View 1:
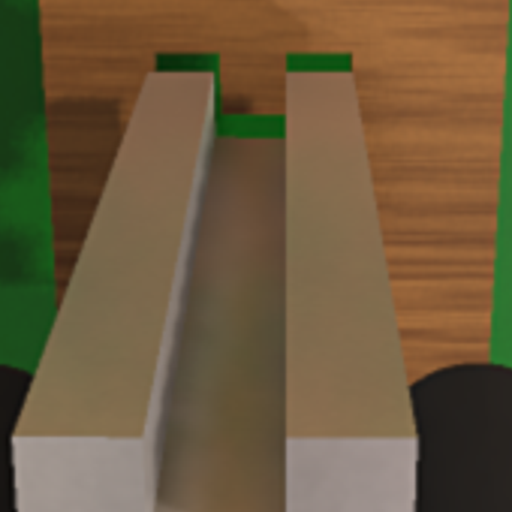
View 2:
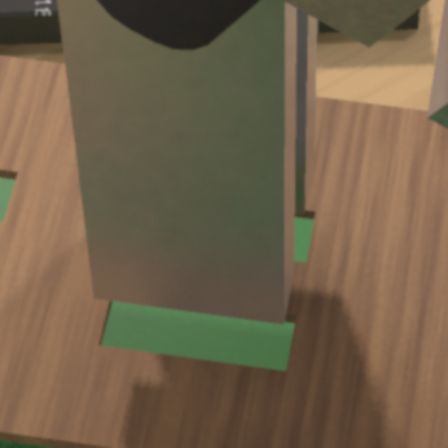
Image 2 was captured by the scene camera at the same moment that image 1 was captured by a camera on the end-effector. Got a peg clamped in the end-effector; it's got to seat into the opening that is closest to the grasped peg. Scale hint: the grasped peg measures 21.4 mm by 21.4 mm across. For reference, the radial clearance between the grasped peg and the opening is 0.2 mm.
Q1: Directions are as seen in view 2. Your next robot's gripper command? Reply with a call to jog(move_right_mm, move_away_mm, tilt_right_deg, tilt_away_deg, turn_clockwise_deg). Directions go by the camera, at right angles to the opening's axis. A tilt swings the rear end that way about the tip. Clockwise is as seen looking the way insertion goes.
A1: jog(0.1, 0.1, 0, 0, 0)
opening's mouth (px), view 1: (253,149)
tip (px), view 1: (250,172)
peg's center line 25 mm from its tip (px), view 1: (245,244)
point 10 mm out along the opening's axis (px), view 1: (252,173)
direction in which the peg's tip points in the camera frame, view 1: [0.01, -0.40, 0.92]
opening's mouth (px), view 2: (209,276)
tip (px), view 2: (206,230)
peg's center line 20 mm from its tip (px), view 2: (202,128)
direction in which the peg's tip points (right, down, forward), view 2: [-0.04, 0.66, 0.75]
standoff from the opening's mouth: 10.1 mm
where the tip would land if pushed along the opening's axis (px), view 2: (209,277)
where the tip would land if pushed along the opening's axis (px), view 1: (252,149)
